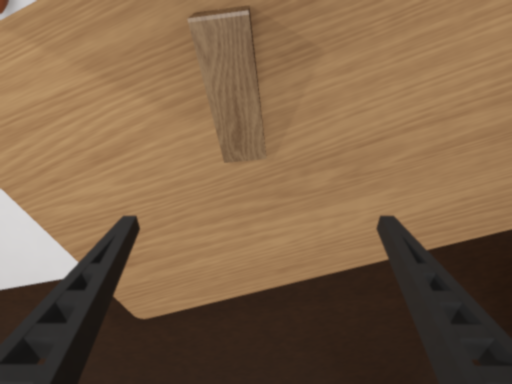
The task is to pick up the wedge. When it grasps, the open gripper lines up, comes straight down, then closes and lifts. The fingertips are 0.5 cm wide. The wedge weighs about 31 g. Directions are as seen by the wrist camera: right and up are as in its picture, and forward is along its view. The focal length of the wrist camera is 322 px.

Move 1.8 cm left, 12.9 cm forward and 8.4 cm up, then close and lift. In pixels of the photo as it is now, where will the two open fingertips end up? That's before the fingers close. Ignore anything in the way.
[182, 79] and [279, 79]

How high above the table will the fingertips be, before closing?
0.7 cm

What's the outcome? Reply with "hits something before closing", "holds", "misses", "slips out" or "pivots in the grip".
holds

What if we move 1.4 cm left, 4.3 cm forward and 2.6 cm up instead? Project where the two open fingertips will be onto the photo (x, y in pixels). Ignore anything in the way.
[143, 148] and [303, 148]

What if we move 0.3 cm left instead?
[126, 220] and [366, 220]
